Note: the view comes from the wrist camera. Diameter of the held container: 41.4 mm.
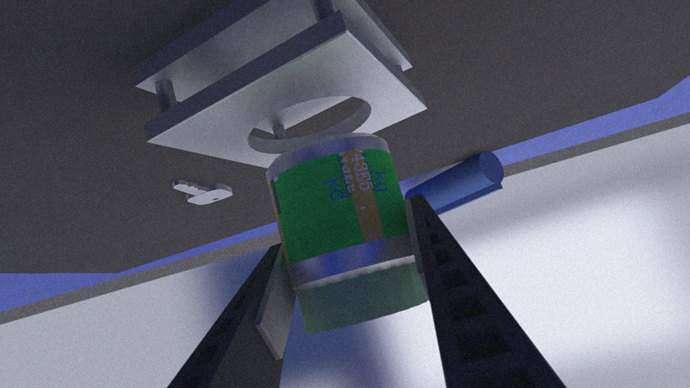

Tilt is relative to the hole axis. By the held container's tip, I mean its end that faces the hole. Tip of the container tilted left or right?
Right
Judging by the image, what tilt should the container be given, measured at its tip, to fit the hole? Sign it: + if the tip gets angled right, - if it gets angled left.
-2°
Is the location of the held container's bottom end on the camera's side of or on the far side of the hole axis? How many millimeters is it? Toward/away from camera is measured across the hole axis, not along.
1 mm to the far side
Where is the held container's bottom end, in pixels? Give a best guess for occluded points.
[325, 155]
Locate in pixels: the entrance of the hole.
[310, 128]
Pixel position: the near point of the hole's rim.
[302, 102]
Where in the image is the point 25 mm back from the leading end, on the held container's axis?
[344, 227]
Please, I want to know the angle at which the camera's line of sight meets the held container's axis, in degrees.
73
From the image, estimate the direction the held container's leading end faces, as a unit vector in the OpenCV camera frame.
[-0.25, -0.95, 0.20]
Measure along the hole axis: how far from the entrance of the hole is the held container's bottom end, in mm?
11 mm
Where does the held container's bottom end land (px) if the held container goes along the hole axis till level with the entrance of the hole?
[317, 127]
